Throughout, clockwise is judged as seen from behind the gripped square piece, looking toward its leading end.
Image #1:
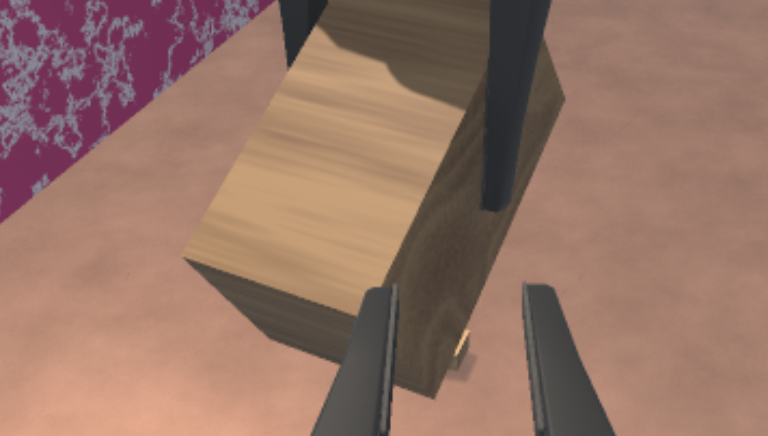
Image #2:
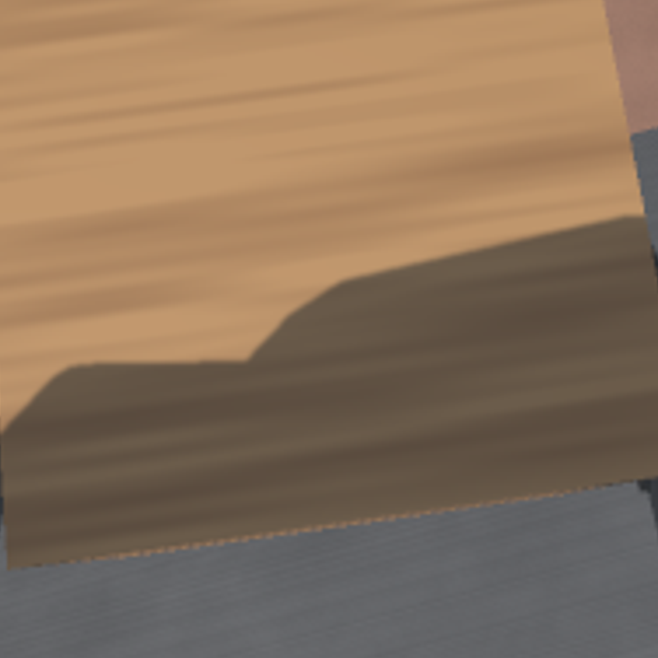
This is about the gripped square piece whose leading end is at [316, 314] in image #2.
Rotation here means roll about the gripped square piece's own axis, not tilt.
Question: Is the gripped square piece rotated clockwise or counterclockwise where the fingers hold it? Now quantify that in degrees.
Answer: counterclockwise, 7°

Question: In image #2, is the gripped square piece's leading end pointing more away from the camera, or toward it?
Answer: away

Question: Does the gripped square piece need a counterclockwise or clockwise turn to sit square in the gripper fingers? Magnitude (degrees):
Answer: clockwise, 7°
